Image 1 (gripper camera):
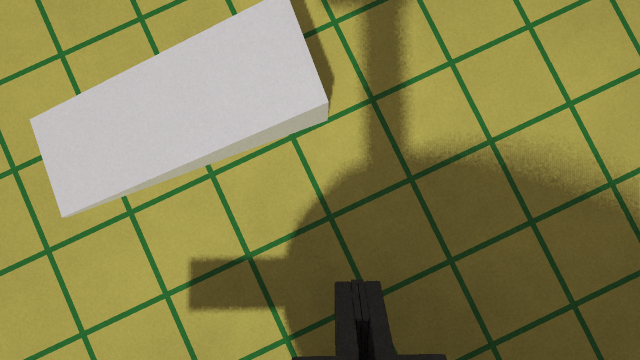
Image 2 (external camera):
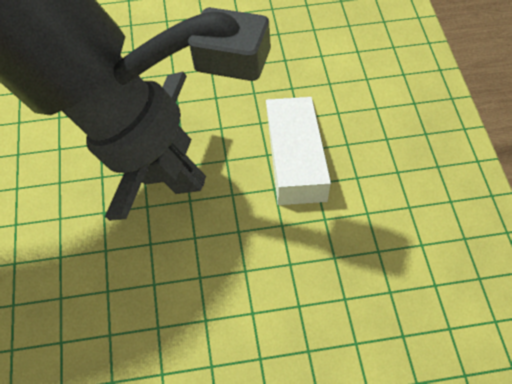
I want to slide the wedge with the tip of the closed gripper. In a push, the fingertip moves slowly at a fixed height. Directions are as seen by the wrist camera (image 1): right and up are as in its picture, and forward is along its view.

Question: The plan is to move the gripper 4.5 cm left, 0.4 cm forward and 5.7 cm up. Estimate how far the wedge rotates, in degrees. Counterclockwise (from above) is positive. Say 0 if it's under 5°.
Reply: 0
